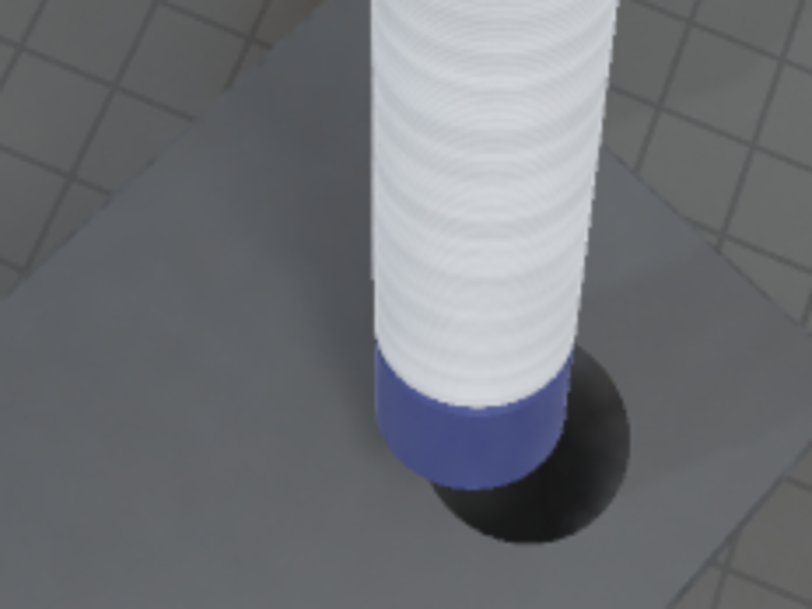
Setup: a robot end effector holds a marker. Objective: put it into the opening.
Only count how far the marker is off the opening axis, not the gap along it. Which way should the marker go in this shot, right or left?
It should go right.
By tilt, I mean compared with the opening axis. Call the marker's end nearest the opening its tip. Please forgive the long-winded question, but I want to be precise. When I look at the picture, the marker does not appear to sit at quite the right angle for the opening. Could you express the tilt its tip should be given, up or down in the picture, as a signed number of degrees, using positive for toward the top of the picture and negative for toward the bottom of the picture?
+20°
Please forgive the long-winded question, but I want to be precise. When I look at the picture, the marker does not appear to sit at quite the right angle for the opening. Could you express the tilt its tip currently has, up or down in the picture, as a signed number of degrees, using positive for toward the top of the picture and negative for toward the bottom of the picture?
-20°
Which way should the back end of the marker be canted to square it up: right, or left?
It should be canted right.
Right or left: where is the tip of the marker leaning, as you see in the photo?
right
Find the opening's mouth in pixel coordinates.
(524, 433)
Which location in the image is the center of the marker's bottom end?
(469, 412)
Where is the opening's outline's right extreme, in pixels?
(630, 436)
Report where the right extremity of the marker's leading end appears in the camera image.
(547, 409)
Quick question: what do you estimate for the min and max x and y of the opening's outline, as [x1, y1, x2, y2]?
[417, 328, 630, 543]
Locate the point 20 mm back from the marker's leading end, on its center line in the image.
(480, 227)
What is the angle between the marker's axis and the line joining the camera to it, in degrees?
31 degrees
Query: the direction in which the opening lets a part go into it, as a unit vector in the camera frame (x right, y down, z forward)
[-0.10, 0.37, 0.92]
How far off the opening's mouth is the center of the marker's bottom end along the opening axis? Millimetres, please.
Can't tell exactly from nearly end-on: probably 0 to 7 mm. A side view would help.
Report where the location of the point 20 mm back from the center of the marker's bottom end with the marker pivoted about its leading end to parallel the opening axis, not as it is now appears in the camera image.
(526, 341)
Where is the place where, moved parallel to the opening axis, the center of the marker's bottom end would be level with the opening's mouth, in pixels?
(458, 425)
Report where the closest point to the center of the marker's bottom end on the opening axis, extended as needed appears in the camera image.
(537, 420)
